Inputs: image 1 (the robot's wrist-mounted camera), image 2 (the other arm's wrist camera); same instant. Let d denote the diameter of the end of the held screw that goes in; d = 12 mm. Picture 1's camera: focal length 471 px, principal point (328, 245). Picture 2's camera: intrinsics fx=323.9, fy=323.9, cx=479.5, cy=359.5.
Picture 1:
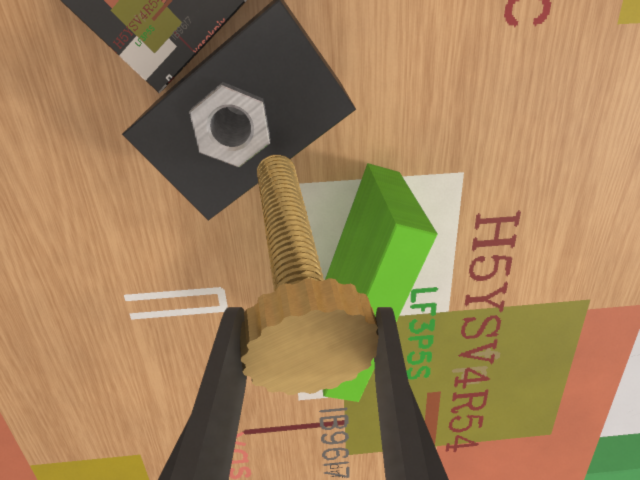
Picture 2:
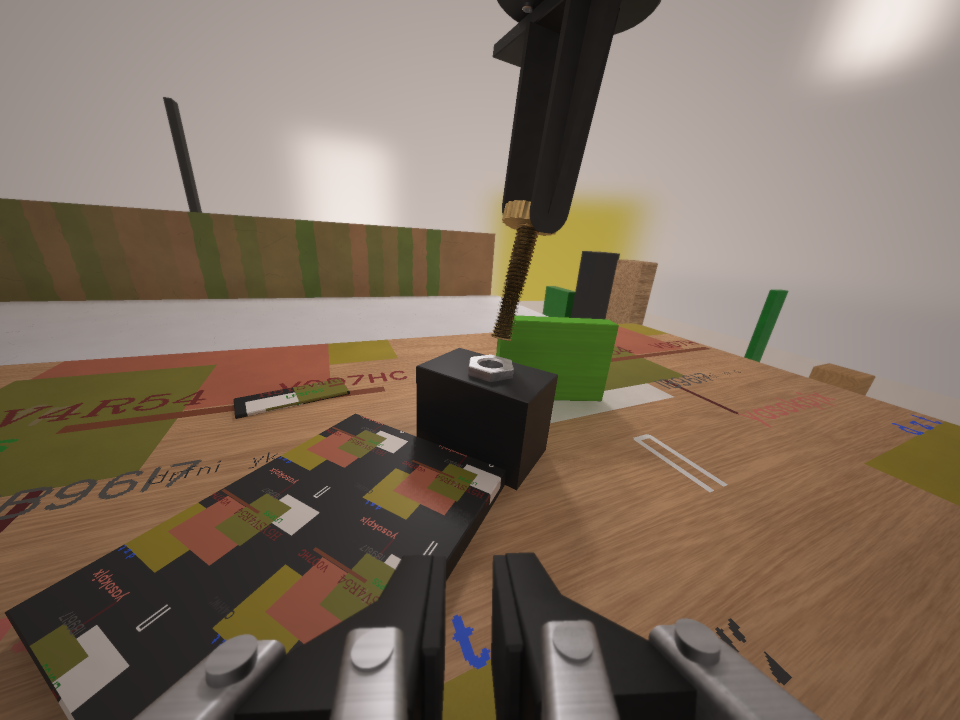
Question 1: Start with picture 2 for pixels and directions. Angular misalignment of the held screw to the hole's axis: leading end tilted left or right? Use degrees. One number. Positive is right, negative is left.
-9
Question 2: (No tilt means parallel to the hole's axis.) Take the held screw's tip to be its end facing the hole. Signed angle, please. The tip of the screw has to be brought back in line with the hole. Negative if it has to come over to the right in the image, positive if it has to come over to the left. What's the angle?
-9°
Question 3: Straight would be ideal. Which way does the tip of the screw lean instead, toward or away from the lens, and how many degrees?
Toward the lens, 12°
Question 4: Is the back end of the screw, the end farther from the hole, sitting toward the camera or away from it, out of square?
Away from it
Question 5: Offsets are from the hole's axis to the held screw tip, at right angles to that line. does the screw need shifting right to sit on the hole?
no
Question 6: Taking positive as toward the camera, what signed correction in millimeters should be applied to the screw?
+16.9 mm
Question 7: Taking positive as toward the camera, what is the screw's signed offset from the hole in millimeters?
-16.9 mm
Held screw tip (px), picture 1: (276, 170)
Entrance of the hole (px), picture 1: (230, 128)
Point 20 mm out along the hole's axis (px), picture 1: (223, 148)
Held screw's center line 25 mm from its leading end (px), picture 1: (286, 222)
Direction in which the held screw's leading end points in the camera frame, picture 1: [-0.19, -0.67, 0.72]
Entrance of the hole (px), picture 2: (491, 362)
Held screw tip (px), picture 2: (500, 338)
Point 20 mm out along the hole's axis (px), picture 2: (494, 324)
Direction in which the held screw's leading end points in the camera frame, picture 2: [-0.23, 0.96, 0.17]
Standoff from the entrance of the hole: 8.1 mm
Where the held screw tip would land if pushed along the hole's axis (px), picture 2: (499, 352)
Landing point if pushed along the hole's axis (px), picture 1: (276, 161)
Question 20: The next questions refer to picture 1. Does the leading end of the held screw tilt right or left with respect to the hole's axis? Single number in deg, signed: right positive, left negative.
-9
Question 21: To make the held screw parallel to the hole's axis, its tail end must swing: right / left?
Left
